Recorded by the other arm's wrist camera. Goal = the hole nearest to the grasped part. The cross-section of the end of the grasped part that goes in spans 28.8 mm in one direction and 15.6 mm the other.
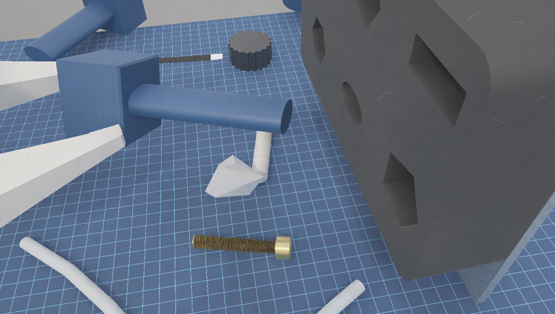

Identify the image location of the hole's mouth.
(351, 103)

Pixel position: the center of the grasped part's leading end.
(286, 116)

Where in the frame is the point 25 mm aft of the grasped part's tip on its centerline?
(237, 110)

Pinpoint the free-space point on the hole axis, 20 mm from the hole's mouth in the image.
(312, 109)

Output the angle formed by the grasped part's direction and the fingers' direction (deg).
39

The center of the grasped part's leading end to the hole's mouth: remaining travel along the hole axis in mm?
33.6 mm

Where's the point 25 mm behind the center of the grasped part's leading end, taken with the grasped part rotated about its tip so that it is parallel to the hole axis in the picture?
(235, 124)

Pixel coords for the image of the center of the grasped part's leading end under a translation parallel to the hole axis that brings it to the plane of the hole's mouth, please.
(353, 106)

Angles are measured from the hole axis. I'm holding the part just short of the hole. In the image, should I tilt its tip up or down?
Up

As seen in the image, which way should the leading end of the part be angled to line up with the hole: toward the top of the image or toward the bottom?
top

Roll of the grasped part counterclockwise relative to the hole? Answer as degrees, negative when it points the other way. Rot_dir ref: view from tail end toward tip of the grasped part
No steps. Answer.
+26

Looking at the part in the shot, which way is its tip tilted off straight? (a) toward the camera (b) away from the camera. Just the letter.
a

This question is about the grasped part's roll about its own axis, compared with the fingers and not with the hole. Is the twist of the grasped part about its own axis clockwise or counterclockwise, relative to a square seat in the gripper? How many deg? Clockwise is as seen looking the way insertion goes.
26 deg counterclockwise

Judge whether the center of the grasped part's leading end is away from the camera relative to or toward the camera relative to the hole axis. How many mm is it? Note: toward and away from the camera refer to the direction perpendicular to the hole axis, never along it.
1.8 mm toward
